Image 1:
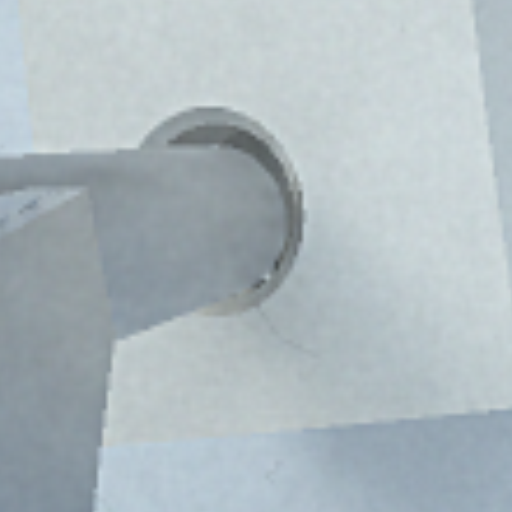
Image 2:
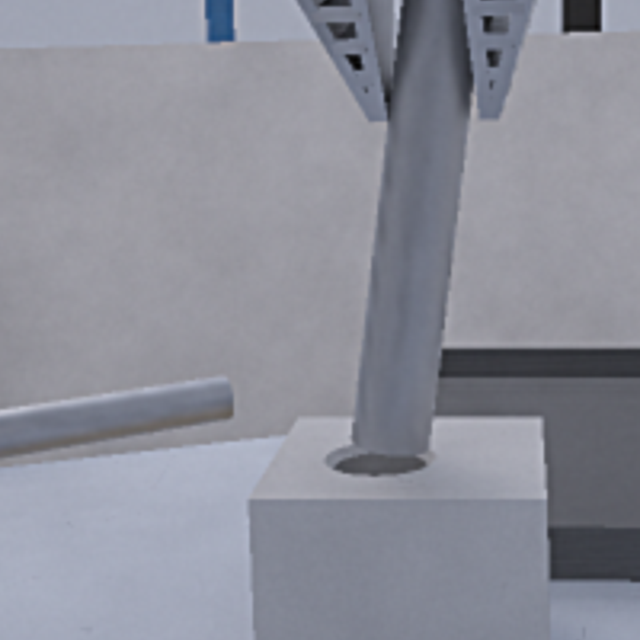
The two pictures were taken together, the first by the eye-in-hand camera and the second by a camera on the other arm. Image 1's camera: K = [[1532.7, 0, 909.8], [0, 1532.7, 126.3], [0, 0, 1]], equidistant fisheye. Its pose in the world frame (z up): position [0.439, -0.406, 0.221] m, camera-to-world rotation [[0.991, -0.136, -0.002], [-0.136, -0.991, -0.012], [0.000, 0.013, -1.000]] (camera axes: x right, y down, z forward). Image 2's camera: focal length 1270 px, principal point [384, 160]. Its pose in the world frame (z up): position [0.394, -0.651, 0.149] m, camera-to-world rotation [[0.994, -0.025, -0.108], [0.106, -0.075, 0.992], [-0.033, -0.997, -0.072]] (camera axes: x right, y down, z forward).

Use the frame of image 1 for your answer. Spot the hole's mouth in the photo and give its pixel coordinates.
[209, 212]

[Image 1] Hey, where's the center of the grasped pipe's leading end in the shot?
[215, 221]

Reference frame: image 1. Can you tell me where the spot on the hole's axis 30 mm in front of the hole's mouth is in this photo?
[65, 234]

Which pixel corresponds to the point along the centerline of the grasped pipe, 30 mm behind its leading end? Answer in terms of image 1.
[113, 243]

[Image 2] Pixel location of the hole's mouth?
[380, 458]

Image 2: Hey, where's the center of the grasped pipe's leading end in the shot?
[390, 442]

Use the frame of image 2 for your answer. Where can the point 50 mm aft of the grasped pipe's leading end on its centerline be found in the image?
[419, 192]

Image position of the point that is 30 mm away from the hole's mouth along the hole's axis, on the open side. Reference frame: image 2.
[375, 308]

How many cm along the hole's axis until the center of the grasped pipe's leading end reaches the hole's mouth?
0.34 cm

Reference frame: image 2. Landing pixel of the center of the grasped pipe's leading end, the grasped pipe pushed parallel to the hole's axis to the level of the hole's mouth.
[390, 459]

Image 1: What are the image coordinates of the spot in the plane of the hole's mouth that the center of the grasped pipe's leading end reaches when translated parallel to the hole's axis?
[229, 218]

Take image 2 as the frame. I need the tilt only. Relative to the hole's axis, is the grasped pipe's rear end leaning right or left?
Right

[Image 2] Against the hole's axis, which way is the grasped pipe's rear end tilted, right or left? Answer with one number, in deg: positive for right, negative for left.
8

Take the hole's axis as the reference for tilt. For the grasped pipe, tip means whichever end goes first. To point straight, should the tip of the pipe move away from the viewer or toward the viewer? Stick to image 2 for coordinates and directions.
toward

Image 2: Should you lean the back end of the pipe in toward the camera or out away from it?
away
